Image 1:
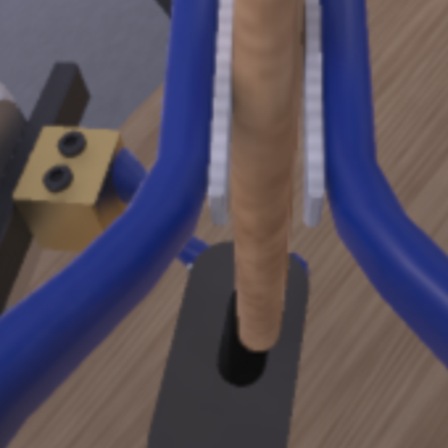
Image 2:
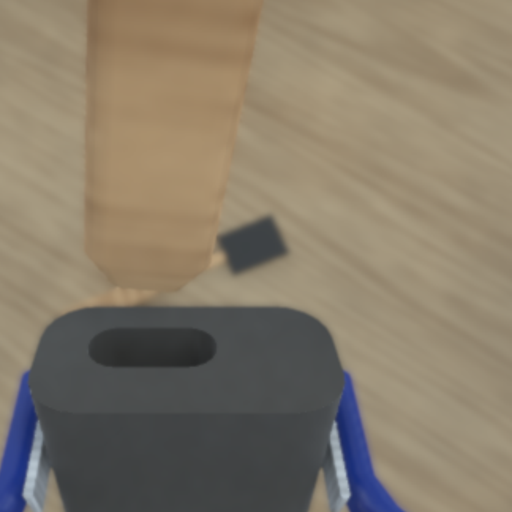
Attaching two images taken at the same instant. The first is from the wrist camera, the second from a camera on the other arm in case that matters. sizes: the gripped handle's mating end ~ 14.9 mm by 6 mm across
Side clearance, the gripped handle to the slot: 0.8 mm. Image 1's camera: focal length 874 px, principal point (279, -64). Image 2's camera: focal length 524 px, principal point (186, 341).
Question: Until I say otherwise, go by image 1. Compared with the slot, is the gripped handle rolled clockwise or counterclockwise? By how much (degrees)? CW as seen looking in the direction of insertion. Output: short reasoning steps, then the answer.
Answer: Across its leading end, its midline runs from (251, 304) to (275, 307)
Matched to the slot, that would run from (251, 303) to (275, 308)
So it's rolled about 2° counterclockwise
Answer: 2° counterclockwise

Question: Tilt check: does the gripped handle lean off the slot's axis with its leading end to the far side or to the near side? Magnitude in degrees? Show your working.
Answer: If it were straight, the gripped handle would be seen about 26° from end-on
It's seen about 18° from end-on
Its tail end leans 26 - 18 = 8° to the near side, so its leading end points to the far side
Answer: 8° to the far side
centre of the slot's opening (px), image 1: (247, 332)
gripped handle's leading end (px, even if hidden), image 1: (263, 306)
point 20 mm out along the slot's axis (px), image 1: (250, 269)
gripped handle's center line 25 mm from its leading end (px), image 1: (264, 242)
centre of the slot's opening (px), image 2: (152, 346)
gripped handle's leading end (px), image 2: (145, 282)
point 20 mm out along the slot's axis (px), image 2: (144, 201)
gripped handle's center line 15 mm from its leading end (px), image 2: (158, 161)
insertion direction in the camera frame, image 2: [0.00, 0.76, 0.65]
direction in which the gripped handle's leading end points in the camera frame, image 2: [-0.14, 0.75, 0.65]
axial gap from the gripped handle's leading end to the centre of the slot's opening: 8.4 mm
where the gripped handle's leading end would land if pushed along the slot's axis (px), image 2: (148, 335)
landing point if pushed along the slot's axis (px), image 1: (261, 331)

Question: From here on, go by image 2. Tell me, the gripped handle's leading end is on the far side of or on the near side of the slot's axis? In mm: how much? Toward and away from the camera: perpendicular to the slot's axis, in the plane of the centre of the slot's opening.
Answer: 2.3 mm to the far side

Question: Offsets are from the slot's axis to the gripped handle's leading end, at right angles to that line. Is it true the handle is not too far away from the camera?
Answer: No

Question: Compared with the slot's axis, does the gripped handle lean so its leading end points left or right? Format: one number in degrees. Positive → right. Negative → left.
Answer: -8

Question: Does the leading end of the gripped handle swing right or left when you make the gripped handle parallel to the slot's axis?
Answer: right
